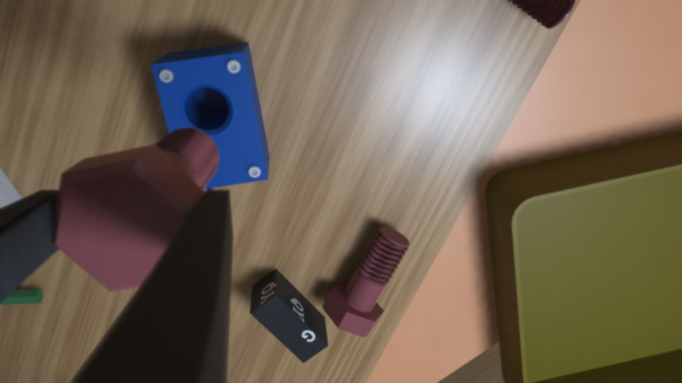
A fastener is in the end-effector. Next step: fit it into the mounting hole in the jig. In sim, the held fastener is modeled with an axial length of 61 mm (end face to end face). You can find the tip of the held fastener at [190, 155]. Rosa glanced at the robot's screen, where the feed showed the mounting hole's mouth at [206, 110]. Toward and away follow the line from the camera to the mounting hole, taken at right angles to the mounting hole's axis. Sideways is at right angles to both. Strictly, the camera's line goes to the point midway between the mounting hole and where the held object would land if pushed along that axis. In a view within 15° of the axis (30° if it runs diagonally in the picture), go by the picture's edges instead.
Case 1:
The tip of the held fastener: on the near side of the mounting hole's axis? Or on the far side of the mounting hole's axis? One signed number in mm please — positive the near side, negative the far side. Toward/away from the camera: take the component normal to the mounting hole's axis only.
4.9
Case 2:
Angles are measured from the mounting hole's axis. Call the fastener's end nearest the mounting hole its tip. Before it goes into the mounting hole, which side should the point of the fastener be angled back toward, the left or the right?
It should be angled back toward the left.
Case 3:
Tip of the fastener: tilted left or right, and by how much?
Right by 6.0°
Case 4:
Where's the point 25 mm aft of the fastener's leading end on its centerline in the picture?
[168, 180]
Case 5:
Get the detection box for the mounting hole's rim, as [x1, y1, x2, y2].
[183, 88, 228, 131]
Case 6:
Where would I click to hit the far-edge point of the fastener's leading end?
[179, 177]
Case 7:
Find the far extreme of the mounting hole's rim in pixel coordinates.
[196, 128]
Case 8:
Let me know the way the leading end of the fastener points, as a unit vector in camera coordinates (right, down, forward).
[0.00, -0.35, 0.94]
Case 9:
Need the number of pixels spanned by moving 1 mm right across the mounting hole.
2.3
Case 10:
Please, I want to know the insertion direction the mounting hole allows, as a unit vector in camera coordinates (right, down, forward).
[-0.10, -0.38, 0.92]
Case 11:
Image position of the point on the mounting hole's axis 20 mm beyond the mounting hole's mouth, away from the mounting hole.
[199, 121]
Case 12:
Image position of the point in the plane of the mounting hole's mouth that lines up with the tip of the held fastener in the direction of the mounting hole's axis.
[216, 104]
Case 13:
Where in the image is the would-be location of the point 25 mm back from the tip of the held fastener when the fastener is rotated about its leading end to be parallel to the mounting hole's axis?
[177, 182]
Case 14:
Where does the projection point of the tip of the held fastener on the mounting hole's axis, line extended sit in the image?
[177, 163]
